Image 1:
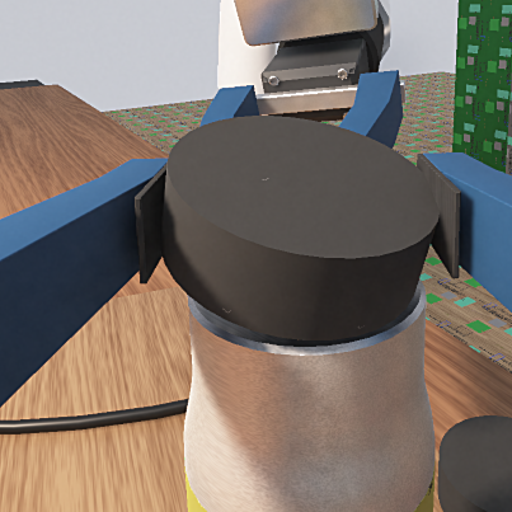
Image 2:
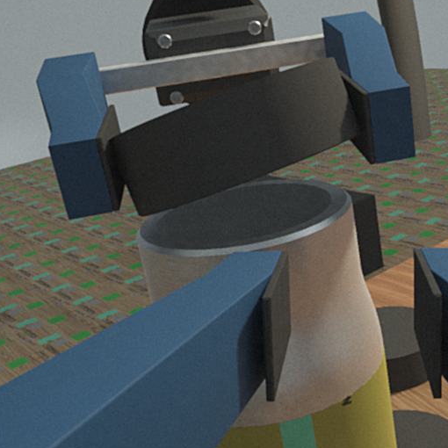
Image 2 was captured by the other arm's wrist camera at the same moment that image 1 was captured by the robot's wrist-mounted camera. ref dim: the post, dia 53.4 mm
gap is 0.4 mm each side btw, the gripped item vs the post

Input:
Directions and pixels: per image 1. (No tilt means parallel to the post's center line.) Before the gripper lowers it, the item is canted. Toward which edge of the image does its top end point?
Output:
Right
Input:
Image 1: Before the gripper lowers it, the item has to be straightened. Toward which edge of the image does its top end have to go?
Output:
Left
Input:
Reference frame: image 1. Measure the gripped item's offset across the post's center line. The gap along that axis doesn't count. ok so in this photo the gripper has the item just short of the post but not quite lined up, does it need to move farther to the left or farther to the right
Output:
farther to the right
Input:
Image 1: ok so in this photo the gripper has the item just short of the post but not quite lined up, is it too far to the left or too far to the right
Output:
too far to the left
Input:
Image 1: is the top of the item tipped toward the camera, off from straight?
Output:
yes
